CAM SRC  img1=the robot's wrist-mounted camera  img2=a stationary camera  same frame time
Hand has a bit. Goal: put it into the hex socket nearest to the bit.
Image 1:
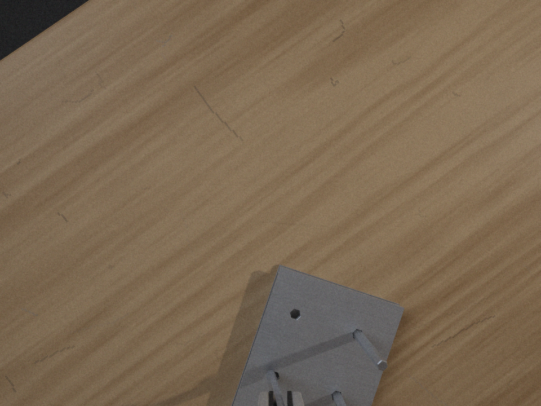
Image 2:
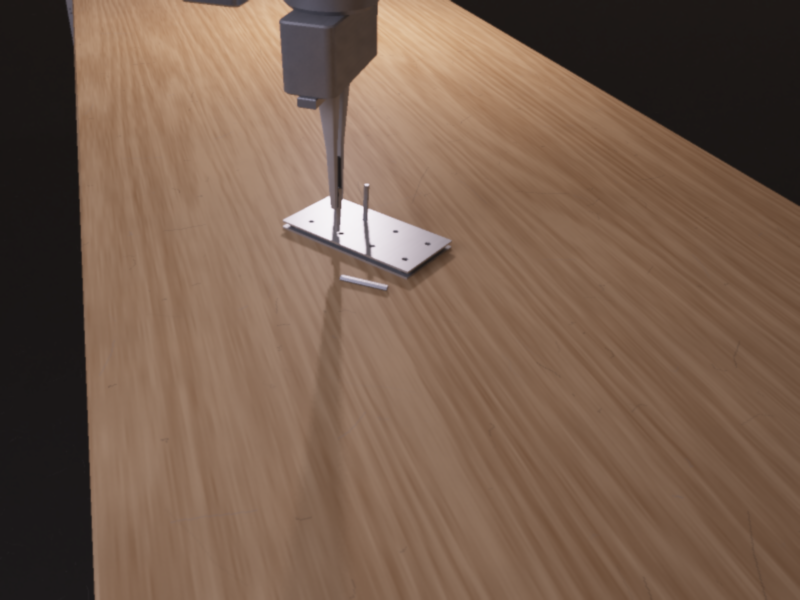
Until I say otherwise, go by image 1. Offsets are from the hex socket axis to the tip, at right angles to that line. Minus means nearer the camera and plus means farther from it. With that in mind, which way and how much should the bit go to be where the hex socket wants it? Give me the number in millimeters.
+2 mm
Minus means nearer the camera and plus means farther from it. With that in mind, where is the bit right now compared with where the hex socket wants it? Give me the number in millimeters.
-2 mm
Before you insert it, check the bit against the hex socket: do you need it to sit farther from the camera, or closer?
Farther
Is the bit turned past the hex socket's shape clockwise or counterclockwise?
counterclockwise
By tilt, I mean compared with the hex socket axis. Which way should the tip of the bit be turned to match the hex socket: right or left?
Right
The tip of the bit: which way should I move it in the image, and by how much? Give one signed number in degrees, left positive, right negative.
-4°
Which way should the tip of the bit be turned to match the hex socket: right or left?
Right
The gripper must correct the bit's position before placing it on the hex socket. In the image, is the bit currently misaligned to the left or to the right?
To the left
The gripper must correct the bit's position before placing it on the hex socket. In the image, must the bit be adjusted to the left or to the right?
To the right
